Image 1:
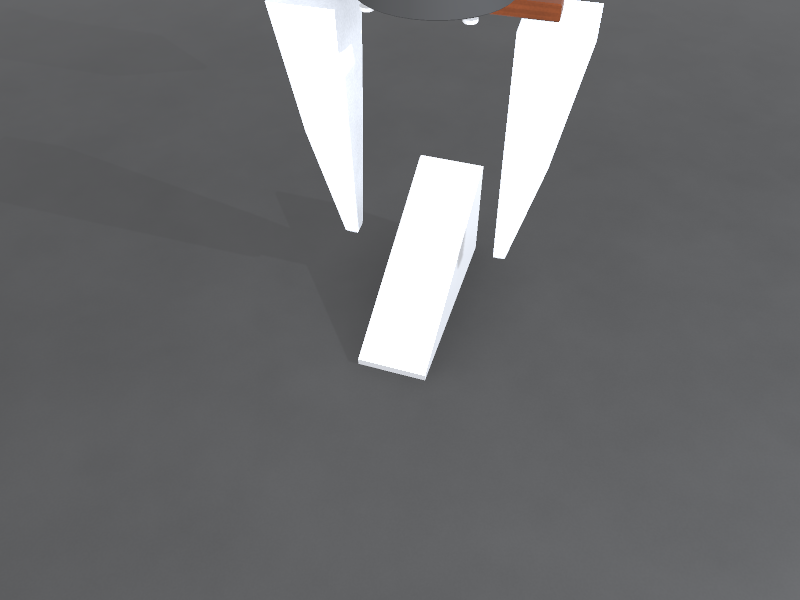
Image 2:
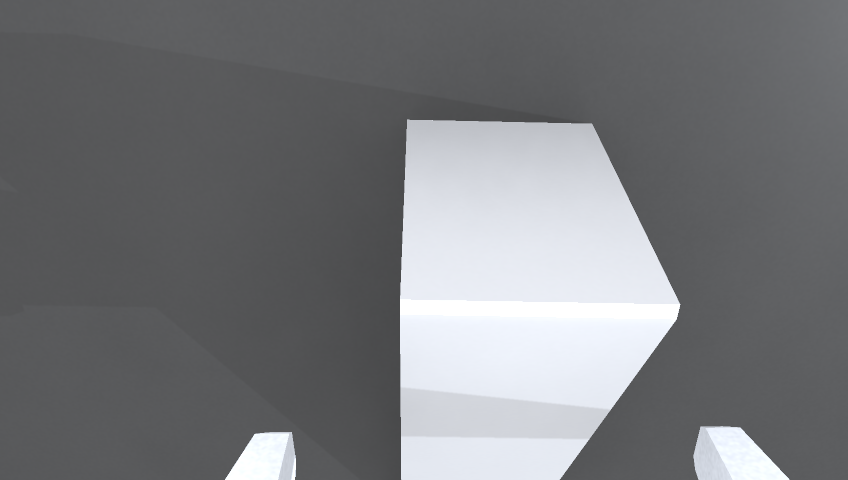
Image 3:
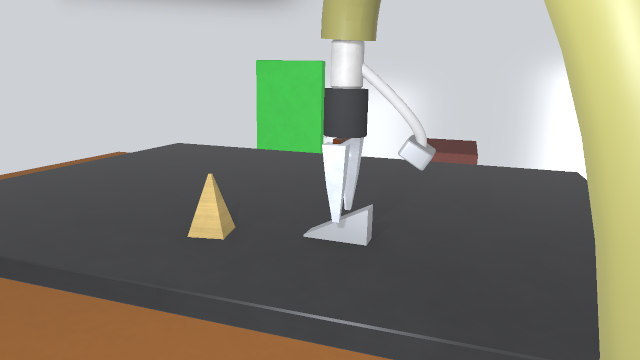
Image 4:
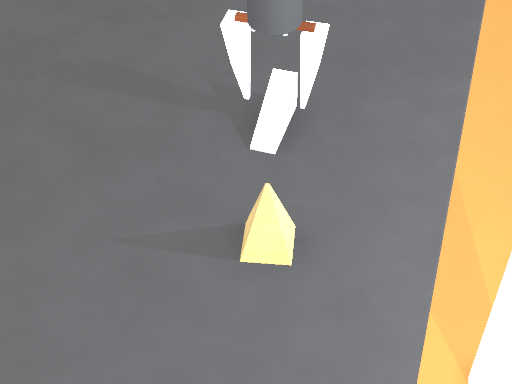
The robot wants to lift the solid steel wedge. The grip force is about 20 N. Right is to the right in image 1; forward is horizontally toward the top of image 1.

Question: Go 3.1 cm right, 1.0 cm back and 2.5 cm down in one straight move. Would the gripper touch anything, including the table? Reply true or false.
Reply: true
